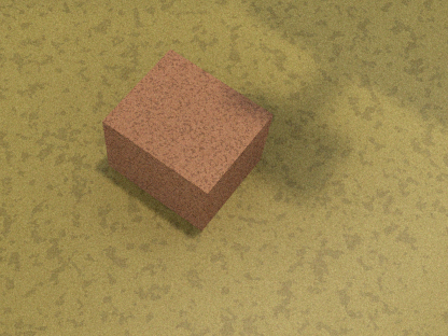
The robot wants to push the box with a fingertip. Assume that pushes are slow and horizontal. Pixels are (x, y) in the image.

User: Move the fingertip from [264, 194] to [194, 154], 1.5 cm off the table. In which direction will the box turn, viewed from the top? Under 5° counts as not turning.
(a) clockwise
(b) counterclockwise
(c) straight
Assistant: c
